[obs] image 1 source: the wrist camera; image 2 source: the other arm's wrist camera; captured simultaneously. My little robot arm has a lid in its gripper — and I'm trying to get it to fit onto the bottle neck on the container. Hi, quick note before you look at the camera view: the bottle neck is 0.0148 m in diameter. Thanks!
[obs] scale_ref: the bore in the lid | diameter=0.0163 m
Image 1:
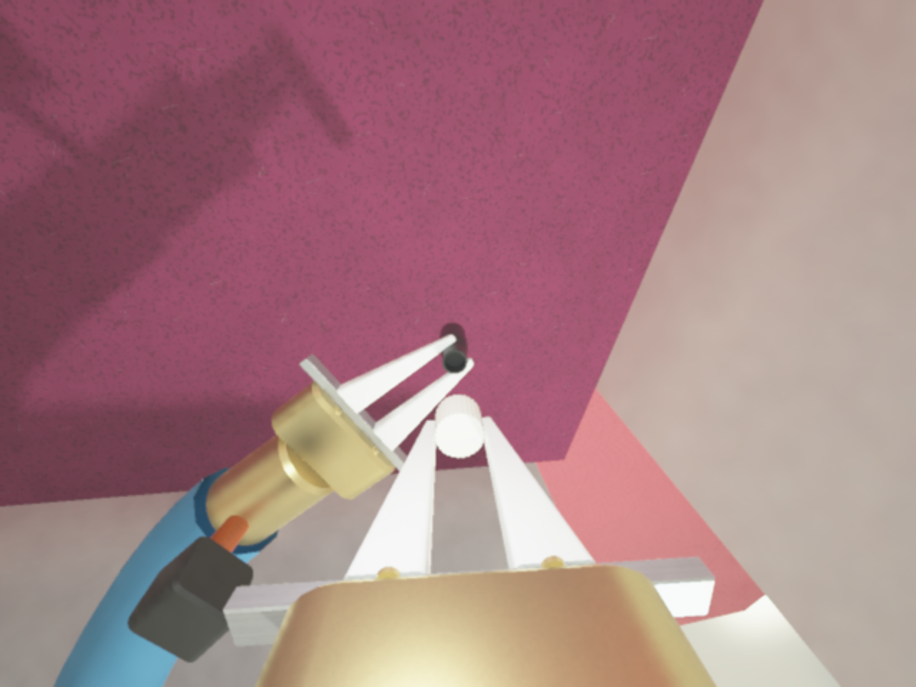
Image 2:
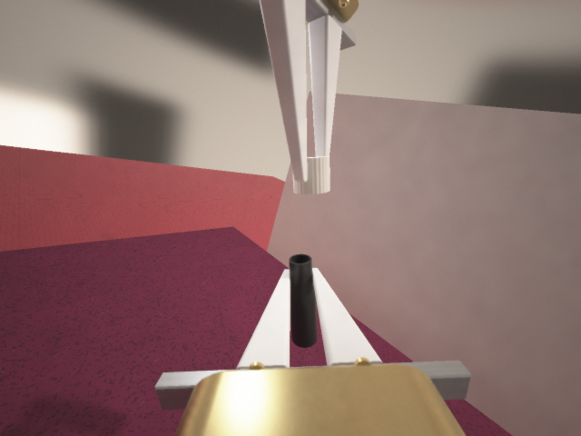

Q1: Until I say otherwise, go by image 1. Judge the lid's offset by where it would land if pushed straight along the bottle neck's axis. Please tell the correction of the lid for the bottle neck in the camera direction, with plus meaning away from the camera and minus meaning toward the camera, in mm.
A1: -10.0 mm
